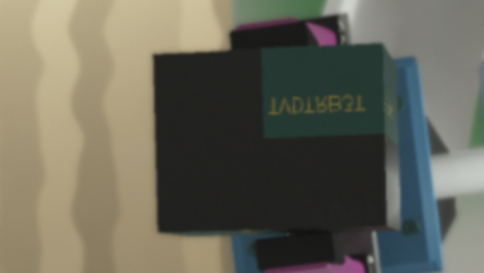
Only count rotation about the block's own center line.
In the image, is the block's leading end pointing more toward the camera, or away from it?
toward
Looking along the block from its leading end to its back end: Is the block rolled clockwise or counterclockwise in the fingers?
clockwise
